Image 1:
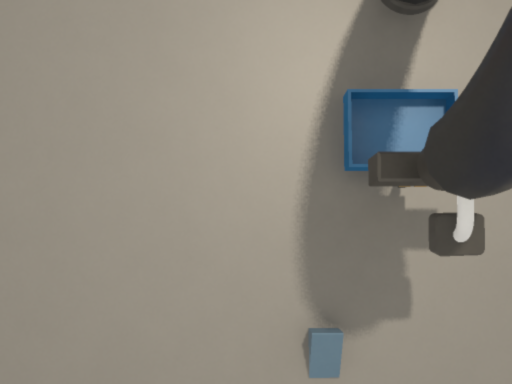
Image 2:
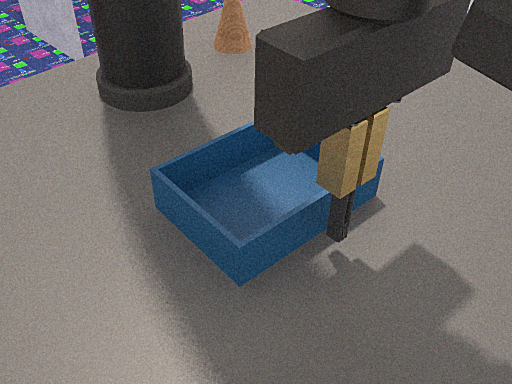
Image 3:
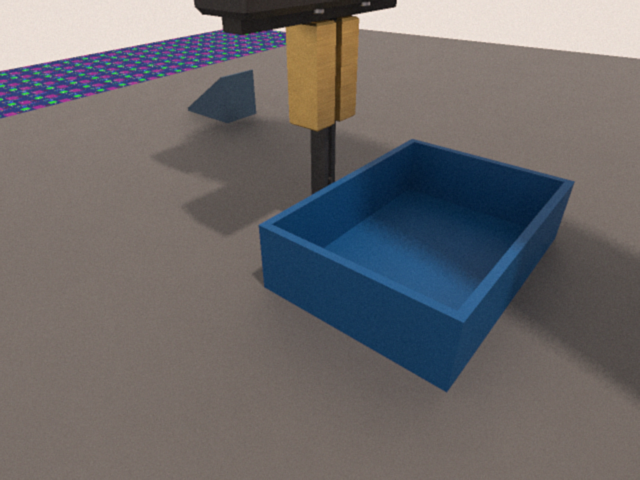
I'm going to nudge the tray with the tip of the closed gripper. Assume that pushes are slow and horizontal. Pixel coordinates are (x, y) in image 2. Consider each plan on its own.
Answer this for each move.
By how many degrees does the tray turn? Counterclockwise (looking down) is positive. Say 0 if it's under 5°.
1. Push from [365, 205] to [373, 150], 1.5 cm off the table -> 15
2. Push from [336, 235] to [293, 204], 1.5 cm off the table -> 0
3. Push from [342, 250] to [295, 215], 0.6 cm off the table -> 0
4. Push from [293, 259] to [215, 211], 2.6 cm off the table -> -27
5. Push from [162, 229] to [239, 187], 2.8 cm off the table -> 0
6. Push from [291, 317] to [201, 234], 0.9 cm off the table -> -27
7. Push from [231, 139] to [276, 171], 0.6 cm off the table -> -13
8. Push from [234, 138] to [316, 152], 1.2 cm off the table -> -30
